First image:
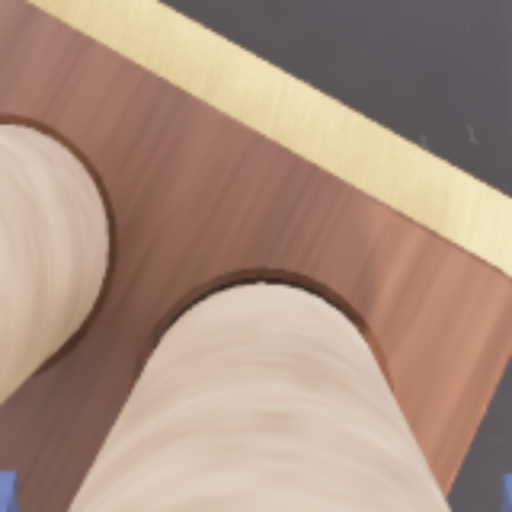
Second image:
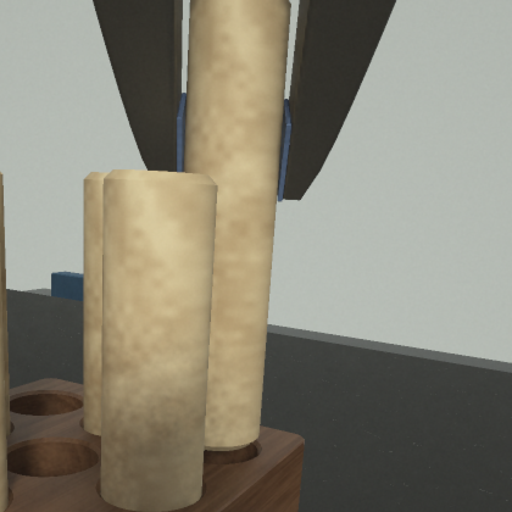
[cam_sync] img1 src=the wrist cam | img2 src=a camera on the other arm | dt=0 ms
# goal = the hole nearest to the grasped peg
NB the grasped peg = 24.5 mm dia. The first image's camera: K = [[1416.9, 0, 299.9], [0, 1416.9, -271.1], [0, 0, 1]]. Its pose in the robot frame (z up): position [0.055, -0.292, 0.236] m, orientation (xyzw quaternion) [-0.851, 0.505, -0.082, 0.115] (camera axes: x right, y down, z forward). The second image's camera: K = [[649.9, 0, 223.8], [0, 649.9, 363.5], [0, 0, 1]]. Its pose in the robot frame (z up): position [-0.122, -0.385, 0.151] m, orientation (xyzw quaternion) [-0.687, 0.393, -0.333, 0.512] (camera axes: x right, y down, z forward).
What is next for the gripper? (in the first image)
It's lined up and straight, so guide it straight in.
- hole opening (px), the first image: (261,410)
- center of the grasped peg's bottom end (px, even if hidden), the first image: (262,415)
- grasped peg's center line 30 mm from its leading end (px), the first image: (261,486)
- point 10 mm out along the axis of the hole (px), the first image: (260,430)
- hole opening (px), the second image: (215,445)
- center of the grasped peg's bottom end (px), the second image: (215,437)
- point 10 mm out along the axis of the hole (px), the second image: (217,412)
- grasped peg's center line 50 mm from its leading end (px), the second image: (225,261)
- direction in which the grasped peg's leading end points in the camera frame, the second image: [-0.06, 0.97, 0.25]
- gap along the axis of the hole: 2.5 mm
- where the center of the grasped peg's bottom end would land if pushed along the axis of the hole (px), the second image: (215,445)
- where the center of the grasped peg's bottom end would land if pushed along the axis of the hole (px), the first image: (262,410)
